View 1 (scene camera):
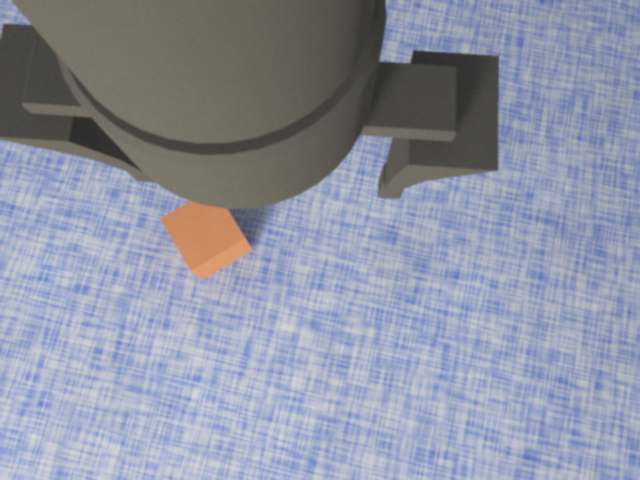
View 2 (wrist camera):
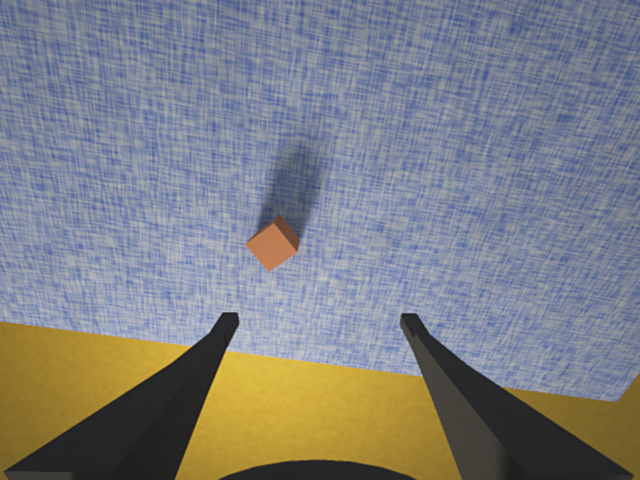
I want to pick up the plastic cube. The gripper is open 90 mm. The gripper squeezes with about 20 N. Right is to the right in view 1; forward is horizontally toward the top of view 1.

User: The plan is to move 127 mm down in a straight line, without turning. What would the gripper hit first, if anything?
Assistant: The plastic cube
